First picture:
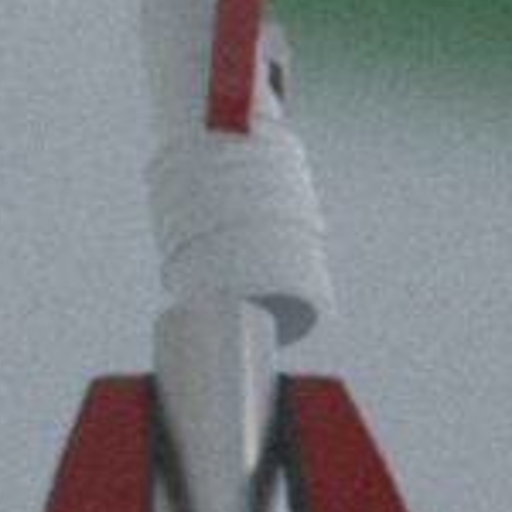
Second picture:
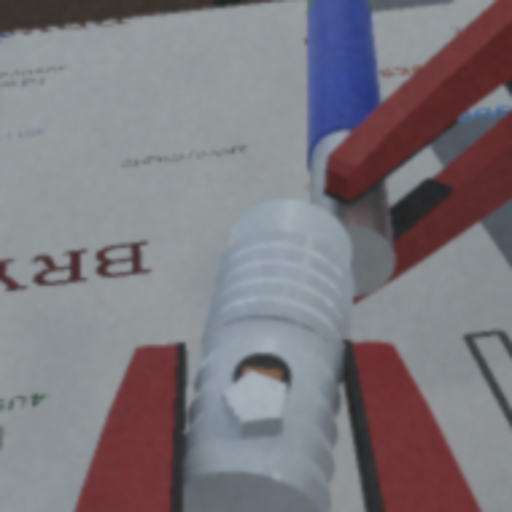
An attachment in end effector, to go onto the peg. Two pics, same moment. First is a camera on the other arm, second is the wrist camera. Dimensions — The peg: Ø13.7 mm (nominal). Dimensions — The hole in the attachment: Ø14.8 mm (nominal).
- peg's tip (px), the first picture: (214, 323)
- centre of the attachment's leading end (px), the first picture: (257, 325)
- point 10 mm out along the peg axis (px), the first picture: (212, 241)
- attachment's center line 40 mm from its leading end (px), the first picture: (202, 62)
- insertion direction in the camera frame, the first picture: [0.00, 0.78, -0.63]
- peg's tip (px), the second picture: (352, 261)
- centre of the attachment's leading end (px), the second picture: (291, 244)
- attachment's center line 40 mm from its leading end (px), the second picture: (257, 457)
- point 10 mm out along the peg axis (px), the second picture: (354, 300)
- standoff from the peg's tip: 4 mm
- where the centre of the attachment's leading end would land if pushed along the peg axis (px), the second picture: (291, 230)
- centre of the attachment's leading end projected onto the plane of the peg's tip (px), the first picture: (258, 356)

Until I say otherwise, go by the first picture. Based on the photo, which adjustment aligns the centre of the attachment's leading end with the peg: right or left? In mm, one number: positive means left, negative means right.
5

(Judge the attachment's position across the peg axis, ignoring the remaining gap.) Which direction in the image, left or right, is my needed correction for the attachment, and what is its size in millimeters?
Left, 5 mm

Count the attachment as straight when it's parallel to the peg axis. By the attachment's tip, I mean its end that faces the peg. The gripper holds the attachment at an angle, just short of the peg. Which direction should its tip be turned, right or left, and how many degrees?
Left, 8 degrees

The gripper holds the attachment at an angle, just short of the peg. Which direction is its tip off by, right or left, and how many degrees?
Right, 8 degrees

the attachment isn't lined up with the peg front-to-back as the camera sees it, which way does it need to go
forward, toward the camera

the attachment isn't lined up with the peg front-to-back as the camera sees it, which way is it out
back, away from the camera

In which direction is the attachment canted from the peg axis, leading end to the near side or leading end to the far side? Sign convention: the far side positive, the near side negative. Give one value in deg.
-5

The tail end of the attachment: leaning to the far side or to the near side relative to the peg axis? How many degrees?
far side, 5°

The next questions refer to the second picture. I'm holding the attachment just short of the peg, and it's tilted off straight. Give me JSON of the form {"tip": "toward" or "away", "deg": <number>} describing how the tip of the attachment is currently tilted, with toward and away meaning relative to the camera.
{"tip": "toward", "deg": 8}

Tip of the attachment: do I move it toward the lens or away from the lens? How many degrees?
Away from the lens, 8°

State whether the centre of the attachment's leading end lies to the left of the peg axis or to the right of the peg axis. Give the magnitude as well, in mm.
left, 10 mm

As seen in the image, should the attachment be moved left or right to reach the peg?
Right
